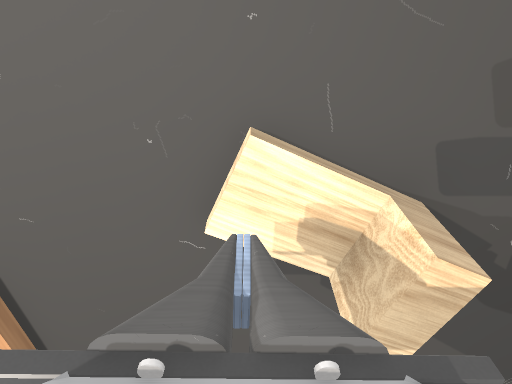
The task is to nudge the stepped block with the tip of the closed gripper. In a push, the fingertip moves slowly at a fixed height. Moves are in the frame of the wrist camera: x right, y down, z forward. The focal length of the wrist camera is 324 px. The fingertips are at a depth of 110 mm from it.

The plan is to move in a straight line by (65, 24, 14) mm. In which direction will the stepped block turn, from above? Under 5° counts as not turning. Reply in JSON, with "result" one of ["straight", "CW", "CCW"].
{"result": "straight"}

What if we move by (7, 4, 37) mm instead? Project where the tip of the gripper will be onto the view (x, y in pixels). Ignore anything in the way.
(262, 244)

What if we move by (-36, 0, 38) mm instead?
(168, 234)
